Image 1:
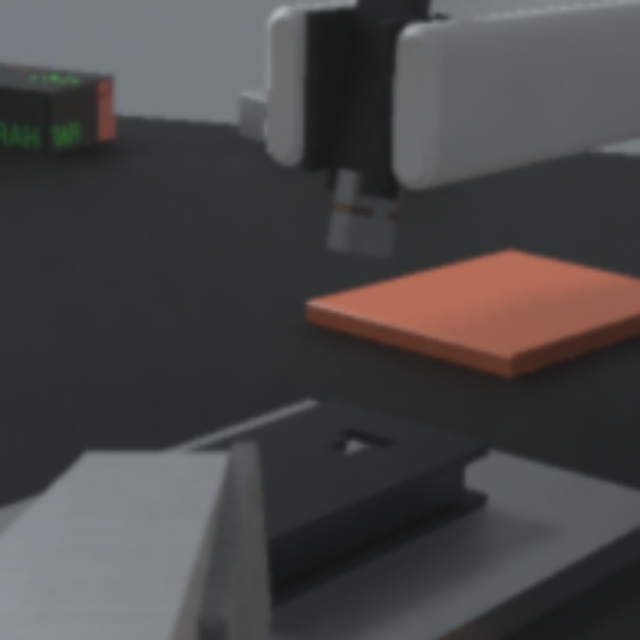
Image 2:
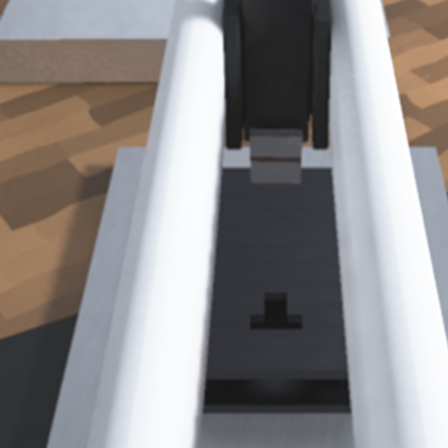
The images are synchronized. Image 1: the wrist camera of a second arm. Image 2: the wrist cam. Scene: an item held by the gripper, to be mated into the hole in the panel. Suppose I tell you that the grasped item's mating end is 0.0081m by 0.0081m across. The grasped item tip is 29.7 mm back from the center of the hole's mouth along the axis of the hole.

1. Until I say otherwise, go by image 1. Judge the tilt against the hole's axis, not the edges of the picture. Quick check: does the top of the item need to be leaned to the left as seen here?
Yes.
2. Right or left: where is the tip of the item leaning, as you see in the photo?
left
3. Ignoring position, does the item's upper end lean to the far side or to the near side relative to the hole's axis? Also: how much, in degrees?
far side, 11°
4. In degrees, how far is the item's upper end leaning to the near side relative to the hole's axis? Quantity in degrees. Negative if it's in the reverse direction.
-11
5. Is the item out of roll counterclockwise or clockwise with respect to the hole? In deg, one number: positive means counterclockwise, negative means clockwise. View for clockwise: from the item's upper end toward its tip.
-1
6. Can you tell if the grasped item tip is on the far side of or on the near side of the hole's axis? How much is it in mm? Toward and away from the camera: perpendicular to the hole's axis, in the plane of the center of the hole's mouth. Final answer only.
near side, 1.9 mm
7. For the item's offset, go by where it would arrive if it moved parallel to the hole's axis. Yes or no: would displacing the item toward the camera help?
No
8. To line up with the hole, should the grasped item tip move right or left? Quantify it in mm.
right, 1.5 mm
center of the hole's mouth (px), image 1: [355, 442]
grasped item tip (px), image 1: [352, 251]
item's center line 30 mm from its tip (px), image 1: [386, 41]
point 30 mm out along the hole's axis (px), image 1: [362, 247]
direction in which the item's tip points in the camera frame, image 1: [-0.17, 0.97, 0.15]
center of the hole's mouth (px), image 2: [275, 310]
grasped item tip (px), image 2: [276, 165]
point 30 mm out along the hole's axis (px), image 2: [275, 172]
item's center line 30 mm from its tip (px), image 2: [277, 27]
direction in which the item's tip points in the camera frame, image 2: [-0.01, 0.73, 0.68]
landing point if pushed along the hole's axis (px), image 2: [276, 300]
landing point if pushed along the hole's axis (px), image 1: [345, 446]
